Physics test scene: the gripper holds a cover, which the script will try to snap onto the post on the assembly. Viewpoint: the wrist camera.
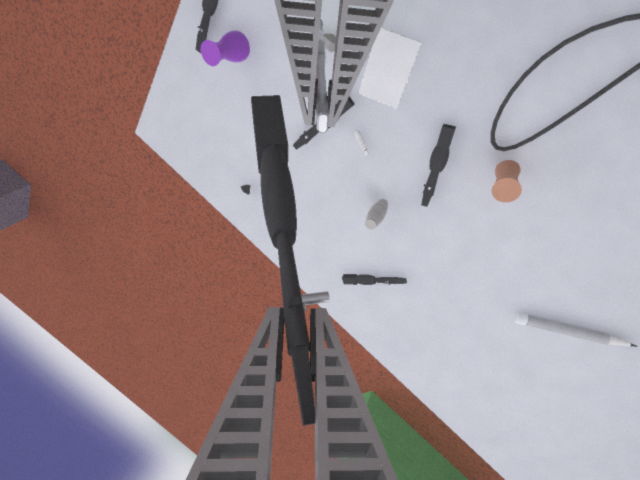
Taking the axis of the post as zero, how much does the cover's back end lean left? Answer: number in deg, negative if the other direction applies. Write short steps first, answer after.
Leading end at (266, 111)
50 mm back along its center line: (283, 238)
If it were straight, that would be at (248, 200)
The difference has a component of 34.2 px right
At about 3.87 px/mm, that's 34.2 / 3.87 = 8.8 mm
Its back end leans asin(8.8 / 50) = 10° that way, so its leading end points left
Final answer: -10

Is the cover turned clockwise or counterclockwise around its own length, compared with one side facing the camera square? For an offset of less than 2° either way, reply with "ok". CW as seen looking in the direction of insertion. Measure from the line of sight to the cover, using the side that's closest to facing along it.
Clockwise

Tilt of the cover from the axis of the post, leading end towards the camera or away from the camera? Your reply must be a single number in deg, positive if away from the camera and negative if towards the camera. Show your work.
Leading end at (266, 111)
50 mm back along its center line: (283, 238)
If it were straight, that would be at (248, 200)
The difference has a component of 42.7 px away from the camera
At about 2.9 px/mm, that's 42.7 / 2.9 = 14.7 mm
Its back end leans asin(14.7 / 50) = 17° that way, so its leading end points towards the camera
Final answer: -17

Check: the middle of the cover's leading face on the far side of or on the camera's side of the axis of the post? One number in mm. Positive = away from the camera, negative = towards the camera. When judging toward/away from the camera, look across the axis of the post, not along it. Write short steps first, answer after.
Leading end at (266, 111), post at (322, 123)
Gap along the axis ≈ 2.8 mm
Pushed straight on, it lands at (267, 107)
Its miss has a component of 10.9 px towards the camera
Scale that way ≈ 2.7 px/mm
Offset = 10.9 / 2.7 = 4.0 mm
Final answer: -4.0

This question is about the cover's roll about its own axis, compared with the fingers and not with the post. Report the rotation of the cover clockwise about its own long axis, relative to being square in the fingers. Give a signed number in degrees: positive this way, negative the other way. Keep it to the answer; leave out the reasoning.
1
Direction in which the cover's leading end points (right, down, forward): [-0.17, -0.87, 0.46]
